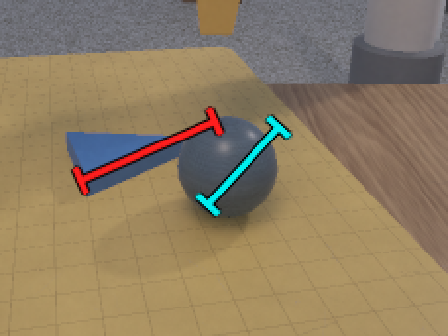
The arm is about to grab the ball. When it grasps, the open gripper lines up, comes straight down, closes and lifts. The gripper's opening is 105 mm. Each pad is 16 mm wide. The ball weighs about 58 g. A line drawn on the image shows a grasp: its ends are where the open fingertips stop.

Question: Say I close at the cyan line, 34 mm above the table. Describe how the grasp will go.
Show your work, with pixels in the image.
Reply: Open fingertips: (208, 204) and (278, 127)
Way in: clear.
The fingers overlap it by 22 mm from their tips.
Width at the pads: 53 mm
Once gripped, the pads press on it about 15° from head-on.
Weight: about 58 g
Center of mass: (227, 166), 12 mm horizontally from the middle of where it's gripped
The pads can hold that.
Answer: It's held firmly, and lifts cleanly.
